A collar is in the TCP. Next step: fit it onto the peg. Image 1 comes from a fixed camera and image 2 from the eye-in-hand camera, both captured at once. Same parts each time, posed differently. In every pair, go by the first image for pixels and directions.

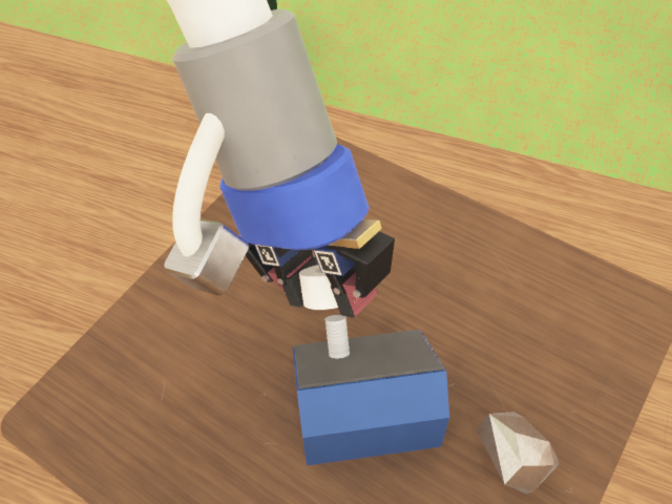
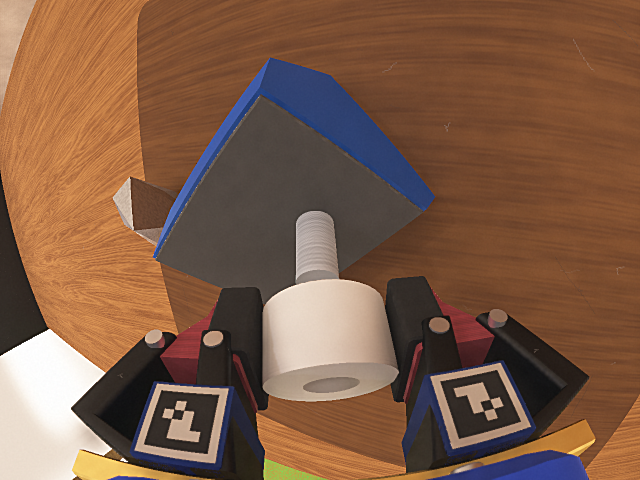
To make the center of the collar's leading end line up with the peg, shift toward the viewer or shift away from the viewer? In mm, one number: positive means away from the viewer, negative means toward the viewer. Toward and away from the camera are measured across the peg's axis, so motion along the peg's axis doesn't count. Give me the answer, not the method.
0
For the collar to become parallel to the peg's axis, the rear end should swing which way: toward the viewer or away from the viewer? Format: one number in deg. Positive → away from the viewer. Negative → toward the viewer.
-1.9
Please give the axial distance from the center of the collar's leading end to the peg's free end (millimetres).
12

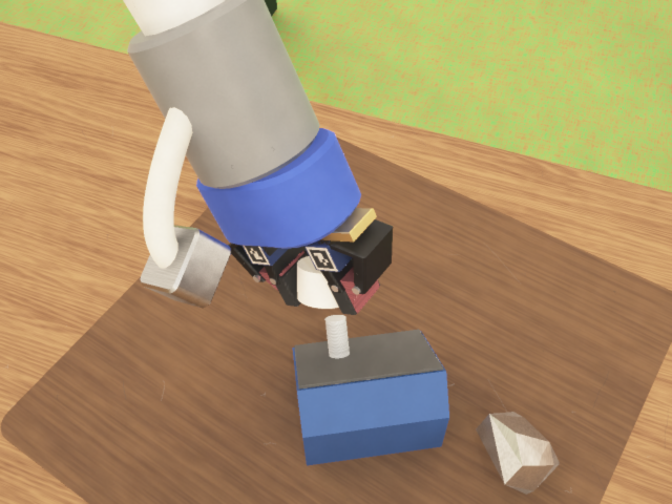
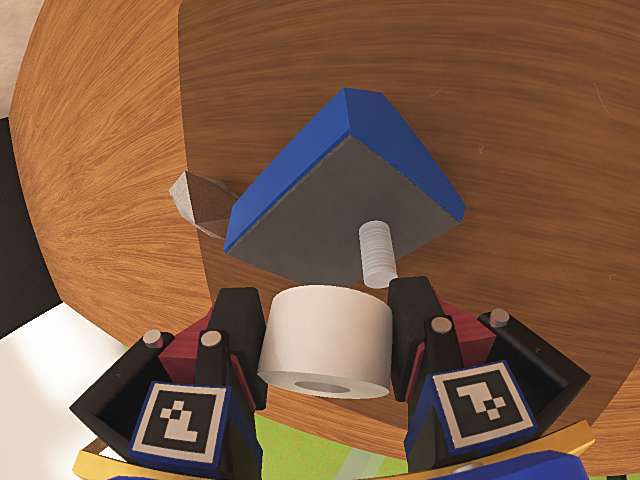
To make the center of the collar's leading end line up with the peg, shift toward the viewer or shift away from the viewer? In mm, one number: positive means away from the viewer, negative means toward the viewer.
+32
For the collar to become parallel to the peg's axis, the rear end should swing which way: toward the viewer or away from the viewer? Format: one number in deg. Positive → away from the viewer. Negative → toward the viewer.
+5.5
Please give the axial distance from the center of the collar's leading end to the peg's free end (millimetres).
24

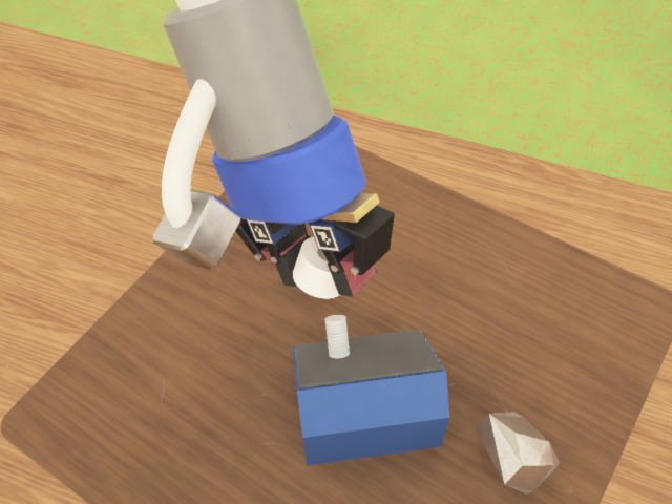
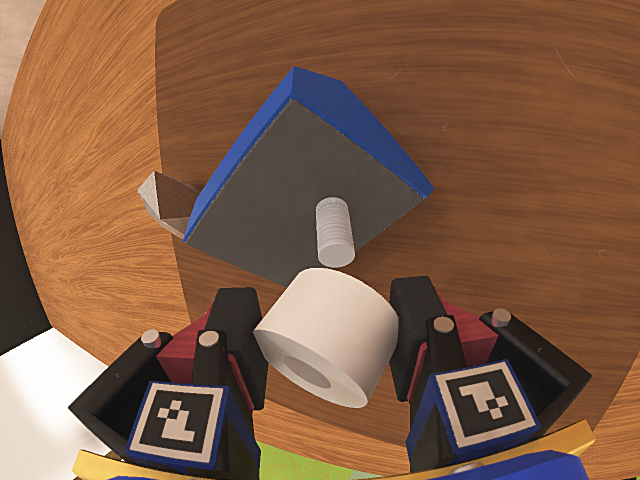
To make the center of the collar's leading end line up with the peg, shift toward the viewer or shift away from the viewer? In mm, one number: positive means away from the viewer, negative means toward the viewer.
+7
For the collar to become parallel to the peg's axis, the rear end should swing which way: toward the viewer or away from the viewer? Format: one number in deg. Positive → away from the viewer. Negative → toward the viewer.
+26.1
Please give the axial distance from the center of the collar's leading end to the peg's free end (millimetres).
28

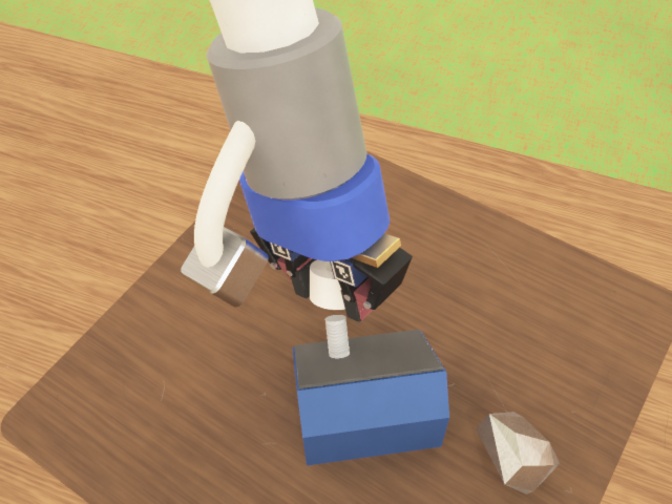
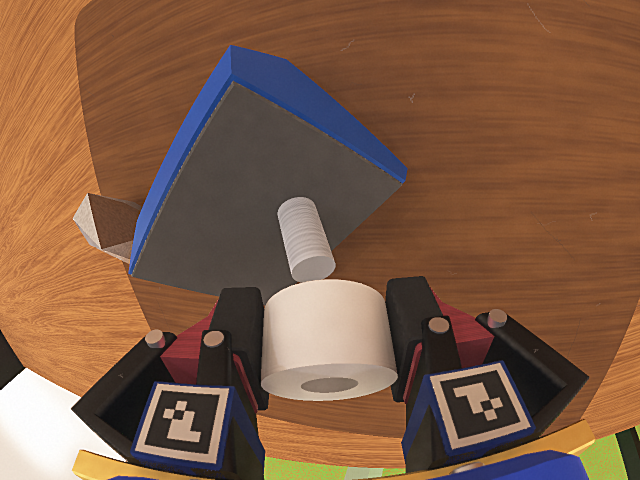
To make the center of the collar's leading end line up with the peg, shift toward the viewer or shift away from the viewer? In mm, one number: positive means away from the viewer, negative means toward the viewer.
-2
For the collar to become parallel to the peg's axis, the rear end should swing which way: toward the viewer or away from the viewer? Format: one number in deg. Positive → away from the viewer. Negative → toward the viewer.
+10.1
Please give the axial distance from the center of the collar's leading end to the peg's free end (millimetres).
13

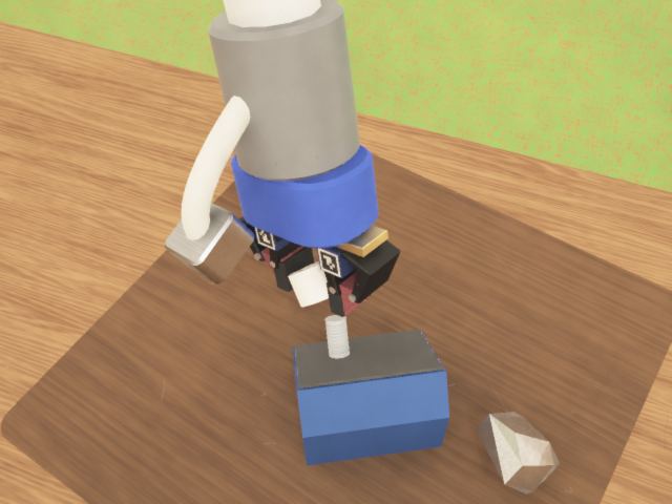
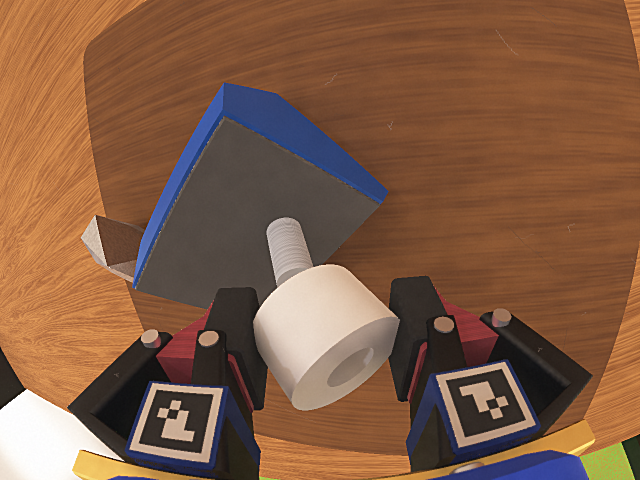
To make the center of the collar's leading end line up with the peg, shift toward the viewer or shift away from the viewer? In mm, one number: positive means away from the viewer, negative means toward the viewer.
+5
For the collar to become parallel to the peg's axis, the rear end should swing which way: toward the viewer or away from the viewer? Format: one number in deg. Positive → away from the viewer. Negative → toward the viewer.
-10.8
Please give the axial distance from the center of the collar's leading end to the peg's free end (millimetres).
17
